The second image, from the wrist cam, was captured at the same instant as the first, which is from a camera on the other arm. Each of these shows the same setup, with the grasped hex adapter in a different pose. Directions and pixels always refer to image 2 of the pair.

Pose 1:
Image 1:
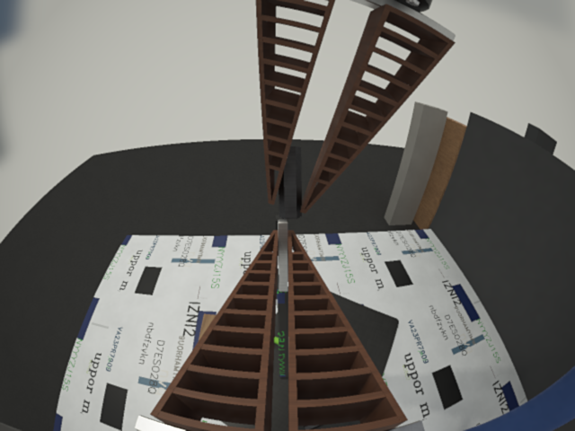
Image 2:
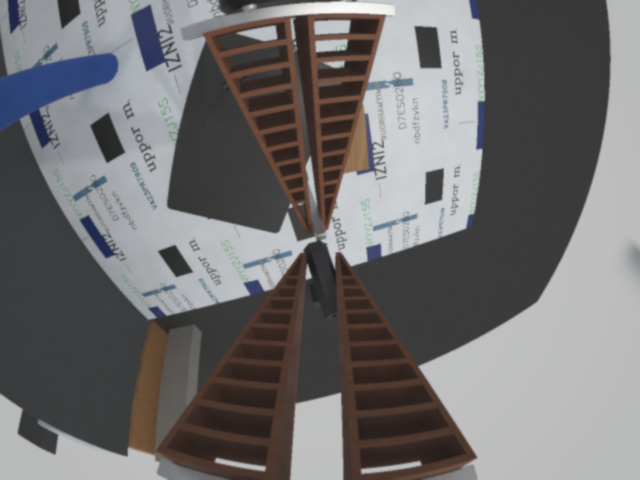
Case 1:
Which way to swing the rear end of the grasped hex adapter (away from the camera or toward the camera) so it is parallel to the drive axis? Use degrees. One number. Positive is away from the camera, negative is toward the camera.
-2
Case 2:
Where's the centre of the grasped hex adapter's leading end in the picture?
[314, 246]
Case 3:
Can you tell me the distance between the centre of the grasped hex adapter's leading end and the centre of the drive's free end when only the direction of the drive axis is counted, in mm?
0.5

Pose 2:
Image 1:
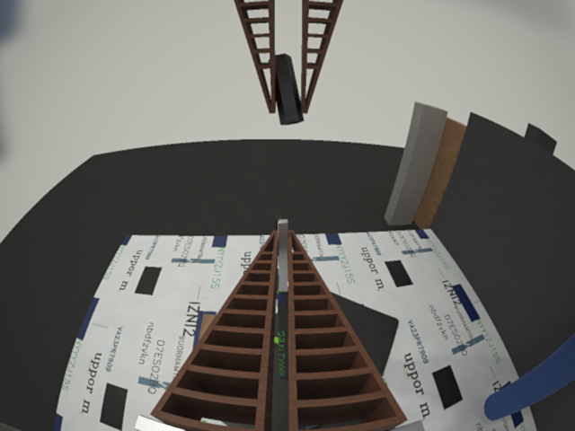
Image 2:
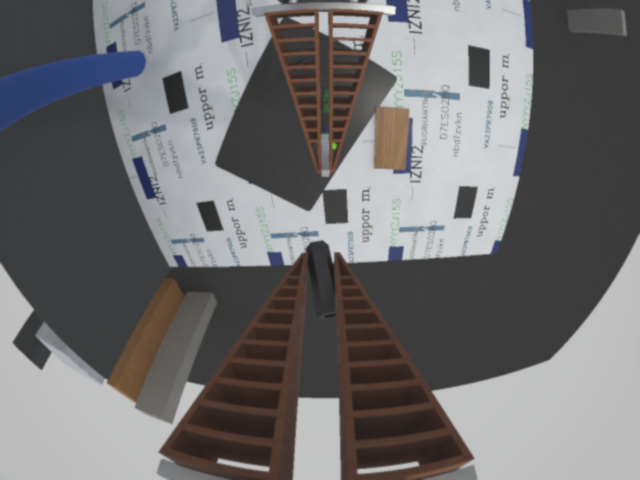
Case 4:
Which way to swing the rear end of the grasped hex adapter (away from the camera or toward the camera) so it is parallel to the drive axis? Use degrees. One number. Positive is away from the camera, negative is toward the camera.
0
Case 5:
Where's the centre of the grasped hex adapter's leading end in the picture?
[316, 246]
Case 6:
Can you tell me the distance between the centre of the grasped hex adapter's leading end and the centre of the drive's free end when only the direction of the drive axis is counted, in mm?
61.5

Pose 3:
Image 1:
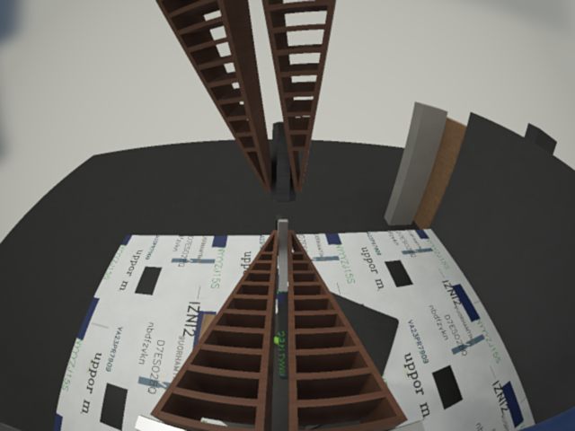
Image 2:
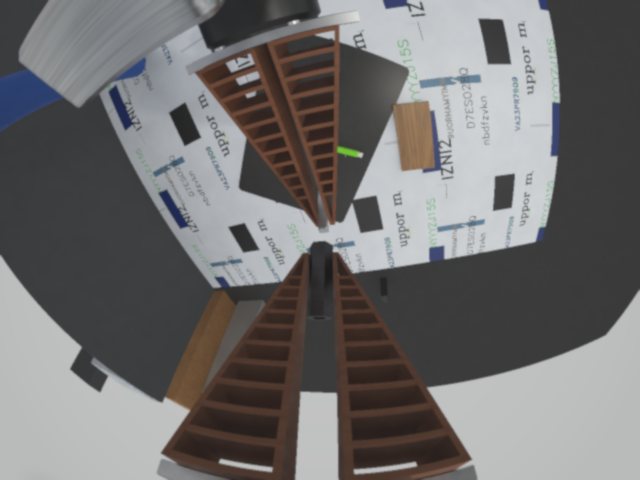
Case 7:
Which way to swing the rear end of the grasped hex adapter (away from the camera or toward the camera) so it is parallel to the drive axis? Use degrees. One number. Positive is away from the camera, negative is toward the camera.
-2
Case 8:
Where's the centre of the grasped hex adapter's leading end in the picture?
[321, 245]
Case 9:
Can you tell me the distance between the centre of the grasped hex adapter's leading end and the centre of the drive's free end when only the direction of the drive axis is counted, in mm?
14.2

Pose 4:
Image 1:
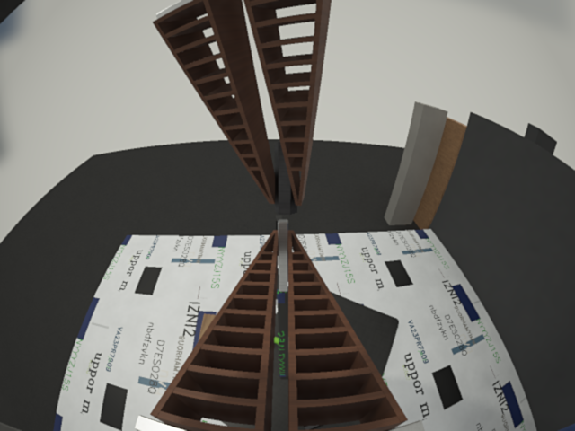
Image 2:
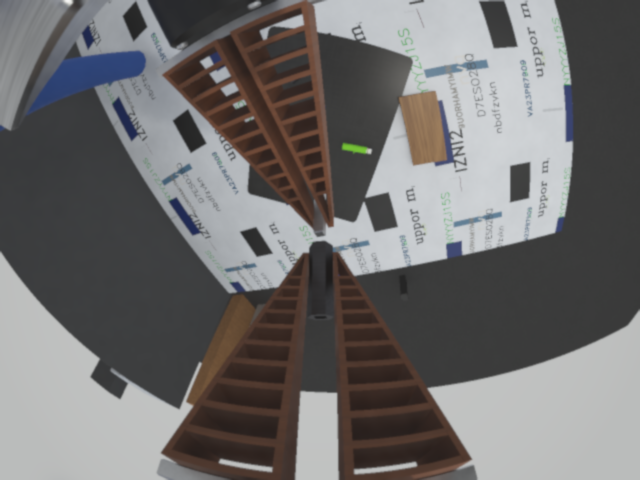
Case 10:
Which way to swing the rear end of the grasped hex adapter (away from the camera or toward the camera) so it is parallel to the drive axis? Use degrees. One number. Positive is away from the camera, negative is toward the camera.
0
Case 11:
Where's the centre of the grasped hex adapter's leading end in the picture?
[320, 245]
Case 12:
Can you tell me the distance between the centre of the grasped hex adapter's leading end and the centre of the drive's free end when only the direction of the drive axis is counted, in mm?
3.5

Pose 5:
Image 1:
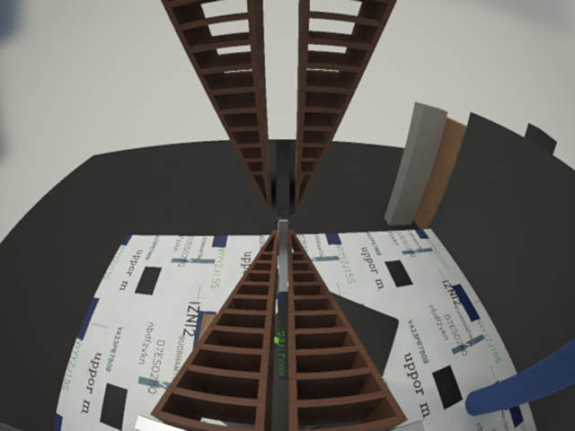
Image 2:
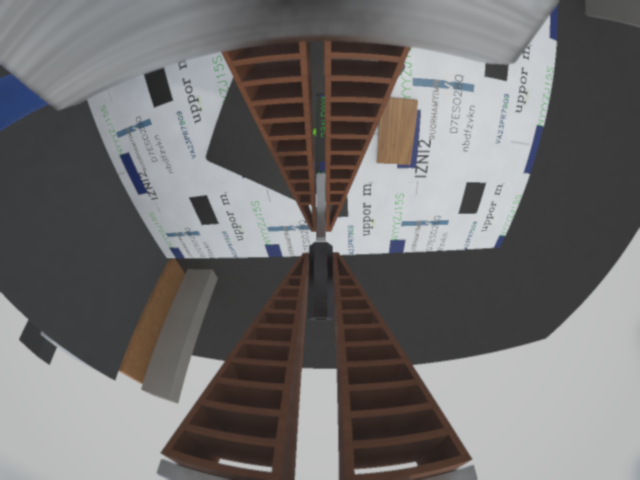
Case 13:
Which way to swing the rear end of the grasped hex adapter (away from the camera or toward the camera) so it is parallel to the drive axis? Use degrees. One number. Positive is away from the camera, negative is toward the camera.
0
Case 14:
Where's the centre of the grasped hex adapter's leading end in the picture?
[320, 245]
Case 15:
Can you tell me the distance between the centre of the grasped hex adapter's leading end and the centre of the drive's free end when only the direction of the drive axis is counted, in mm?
4.3
